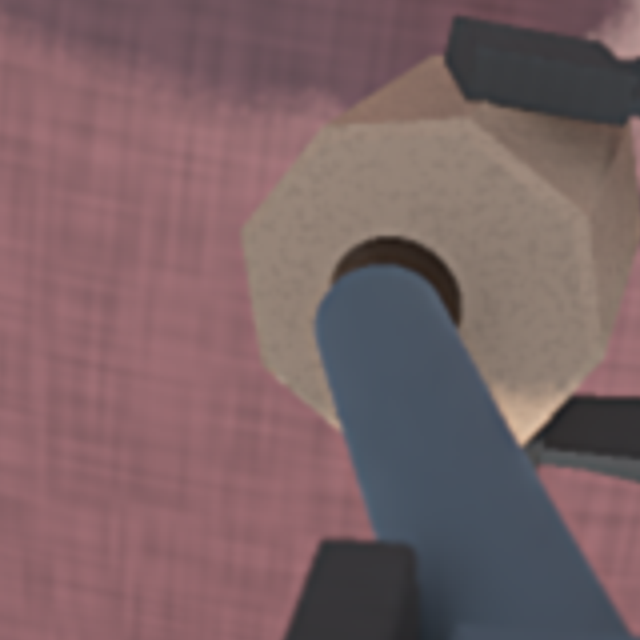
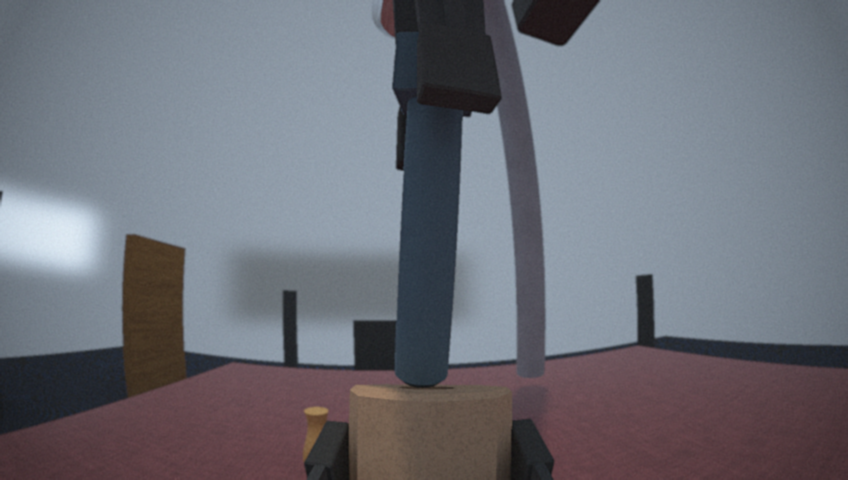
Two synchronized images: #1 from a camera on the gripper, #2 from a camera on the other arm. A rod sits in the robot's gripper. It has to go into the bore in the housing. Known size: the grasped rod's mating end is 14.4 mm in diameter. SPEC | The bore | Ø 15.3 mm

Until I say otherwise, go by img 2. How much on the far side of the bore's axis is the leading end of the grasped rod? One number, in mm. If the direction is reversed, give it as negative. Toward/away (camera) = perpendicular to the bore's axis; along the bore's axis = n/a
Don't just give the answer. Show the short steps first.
Img 2: leading end at (420, 379), bore at (427, 387)
Img 1: leading end at (377, 319), bore at (395, 301)
Let g be the gap along the axis, d the offset away from img 2's camera, and s the offset to the right in img 2
s ≈ -1.8 mm
In img 2 it looks 2.3 mm out along the axis: 1.0 g + 0.06 d = 2.3
In img 1 it looks -0.3 mm across the axis (right is positive): -0.91 d - 0.41 s = -0.3
Solving: g = 2.2 mm, d = 1.1 mm
=> 1.1
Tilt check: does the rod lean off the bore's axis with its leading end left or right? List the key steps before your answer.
Leading end at (420, 379)
50 mm back along its center line: (431, 191)
If it were straight, that would be at (423, 212)
The difference has a component of 7.3 px right
At about 3.57 px/mm, that's 7.3 / 3.57 = 2.0 mm
Its tail end leans asin(2.0 / 50) = 2° that way, so its leading end points left
=> Left
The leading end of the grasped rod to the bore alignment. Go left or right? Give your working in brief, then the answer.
Leading end at (420, 379), bore at (427, 387)
Gap along the axis ≈ 2.3 mm
Pushed straight in, it lands at (420, 387)
Its miss has a component of 6.6 px left
Scale that way ≈ 3.71 px/mm
Offset = 6.6 / 3.71 = 1.8 mm
=> Right
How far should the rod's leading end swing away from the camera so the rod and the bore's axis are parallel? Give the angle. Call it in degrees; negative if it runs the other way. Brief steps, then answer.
If it were straight, the rod would be seen about 88° from end-on
It's seen about 63° from end-on
Its tail end leans 88 - 63 = 25° towards the camera, so its leading end points away from the camera
=> -25
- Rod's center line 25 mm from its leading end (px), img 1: (419, 421)
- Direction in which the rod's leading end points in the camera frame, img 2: [-0.05, 1.00, 0.05]
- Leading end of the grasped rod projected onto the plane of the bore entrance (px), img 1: (382, 312)
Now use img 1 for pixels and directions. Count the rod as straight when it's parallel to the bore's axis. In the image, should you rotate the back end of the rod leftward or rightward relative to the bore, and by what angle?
Leftward, 24°
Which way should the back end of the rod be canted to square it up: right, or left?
It should be canted left.
